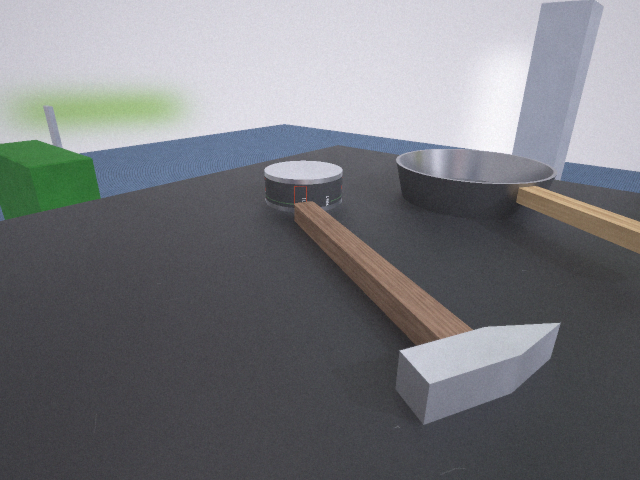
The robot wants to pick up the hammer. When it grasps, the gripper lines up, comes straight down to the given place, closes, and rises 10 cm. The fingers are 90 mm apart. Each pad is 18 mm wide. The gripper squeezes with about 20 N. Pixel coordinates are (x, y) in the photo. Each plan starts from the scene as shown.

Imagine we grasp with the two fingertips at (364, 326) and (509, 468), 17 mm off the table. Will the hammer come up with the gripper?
Yes

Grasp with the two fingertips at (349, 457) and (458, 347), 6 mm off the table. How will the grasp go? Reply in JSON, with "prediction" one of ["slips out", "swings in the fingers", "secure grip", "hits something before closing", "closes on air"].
{"prediction": "hits something before closing"}

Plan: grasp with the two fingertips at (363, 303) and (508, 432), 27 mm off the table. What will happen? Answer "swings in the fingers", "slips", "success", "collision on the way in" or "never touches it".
never touches it

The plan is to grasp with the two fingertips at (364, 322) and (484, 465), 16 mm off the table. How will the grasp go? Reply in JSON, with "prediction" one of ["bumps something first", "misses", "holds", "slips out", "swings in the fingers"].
{"prediction": "holds"}

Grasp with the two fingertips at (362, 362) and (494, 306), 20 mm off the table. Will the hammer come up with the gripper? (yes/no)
no

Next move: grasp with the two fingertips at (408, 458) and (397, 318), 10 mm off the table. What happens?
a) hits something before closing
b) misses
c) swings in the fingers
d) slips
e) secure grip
a
